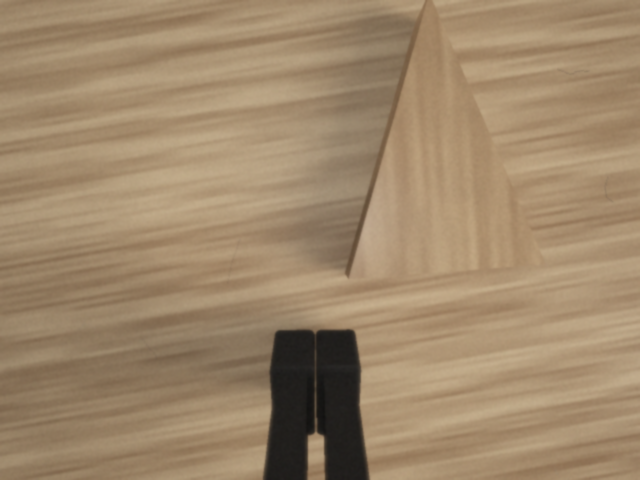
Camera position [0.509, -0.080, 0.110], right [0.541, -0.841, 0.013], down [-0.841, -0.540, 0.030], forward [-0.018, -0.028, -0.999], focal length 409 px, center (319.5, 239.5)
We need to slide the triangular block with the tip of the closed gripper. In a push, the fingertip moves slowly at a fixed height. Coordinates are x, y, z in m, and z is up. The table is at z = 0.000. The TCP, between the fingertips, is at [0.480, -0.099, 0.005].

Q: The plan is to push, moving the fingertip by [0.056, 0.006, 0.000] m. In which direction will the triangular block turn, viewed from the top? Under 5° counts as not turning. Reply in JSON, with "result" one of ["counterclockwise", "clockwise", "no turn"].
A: {"result": "clockwise"}

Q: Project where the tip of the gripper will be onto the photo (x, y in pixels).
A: [412, 166]

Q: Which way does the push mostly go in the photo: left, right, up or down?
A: up

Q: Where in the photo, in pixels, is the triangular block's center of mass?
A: [433, 183]

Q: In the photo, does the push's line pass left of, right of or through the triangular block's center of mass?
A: Left of it

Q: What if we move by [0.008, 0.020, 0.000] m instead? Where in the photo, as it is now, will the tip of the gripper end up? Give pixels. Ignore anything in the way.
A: [267, 293]

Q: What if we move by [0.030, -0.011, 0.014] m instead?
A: [431, 296]

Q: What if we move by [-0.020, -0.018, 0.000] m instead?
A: [329, 463]
